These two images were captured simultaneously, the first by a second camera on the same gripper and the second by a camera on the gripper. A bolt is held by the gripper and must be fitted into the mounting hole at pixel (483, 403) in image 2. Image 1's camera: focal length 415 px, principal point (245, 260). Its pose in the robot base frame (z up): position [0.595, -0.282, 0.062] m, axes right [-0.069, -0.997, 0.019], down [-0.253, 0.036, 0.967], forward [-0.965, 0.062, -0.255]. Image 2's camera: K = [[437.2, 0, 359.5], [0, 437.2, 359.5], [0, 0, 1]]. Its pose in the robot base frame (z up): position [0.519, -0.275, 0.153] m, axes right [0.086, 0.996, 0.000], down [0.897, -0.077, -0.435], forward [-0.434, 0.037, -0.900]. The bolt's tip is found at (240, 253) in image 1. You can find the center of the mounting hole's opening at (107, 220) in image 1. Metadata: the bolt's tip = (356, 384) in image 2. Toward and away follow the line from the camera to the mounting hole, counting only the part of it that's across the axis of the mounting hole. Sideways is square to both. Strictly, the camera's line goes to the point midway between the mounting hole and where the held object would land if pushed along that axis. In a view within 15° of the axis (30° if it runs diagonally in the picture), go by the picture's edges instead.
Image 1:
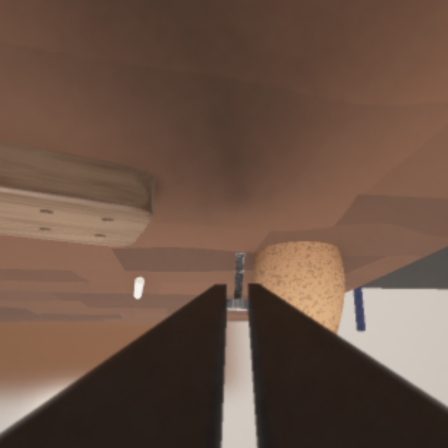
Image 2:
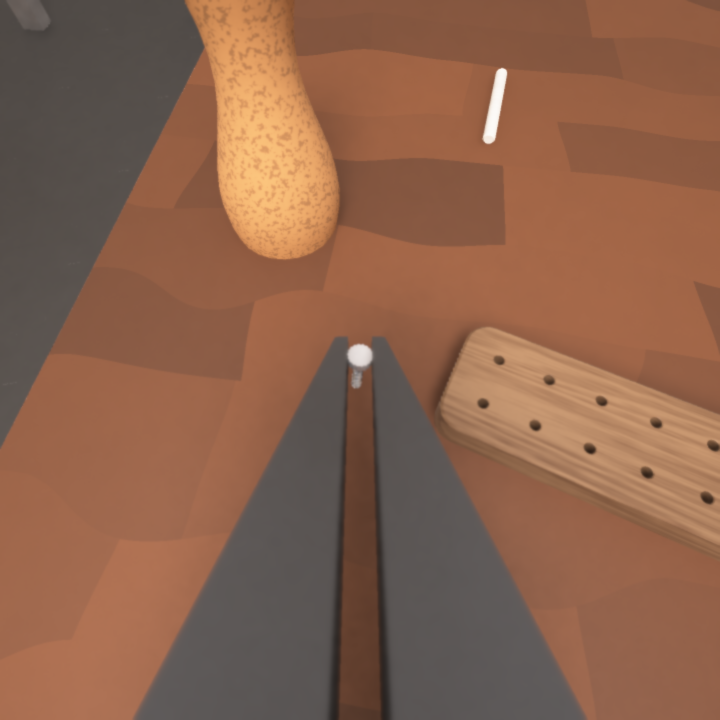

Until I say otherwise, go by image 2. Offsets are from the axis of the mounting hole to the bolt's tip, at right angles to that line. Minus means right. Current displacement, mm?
40.7 mm
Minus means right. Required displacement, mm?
-40.7 mm
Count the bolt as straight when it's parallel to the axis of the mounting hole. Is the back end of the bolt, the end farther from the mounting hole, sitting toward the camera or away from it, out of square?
Away from it
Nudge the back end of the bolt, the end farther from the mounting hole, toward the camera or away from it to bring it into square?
Toward the camera
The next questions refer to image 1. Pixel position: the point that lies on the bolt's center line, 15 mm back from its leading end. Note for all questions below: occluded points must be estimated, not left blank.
(237, 299)
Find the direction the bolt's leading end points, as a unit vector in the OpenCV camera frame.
[0.05, -0.98, 0.19]
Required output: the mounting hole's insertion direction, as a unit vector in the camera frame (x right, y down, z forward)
[-0.02, -0.97, 0.25]
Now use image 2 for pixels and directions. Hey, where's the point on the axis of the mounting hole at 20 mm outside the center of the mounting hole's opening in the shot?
(500, 379)
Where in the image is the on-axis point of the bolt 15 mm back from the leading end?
(359, 360)
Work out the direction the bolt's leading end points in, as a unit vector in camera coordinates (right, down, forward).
[-0.07, 0.49, 0.87]
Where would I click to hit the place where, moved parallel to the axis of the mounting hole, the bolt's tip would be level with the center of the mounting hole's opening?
(356, 396)
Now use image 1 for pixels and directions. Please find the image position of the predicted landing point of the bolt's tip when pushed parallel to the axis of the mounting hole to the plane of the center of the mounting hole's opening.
(239, 221)
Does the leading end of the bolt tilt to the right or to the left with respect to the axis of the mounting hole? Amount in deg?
Right, 3°
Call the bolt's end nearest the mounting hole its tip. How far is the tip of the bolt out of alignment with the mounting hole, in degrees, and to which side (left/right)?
3 degrees, right
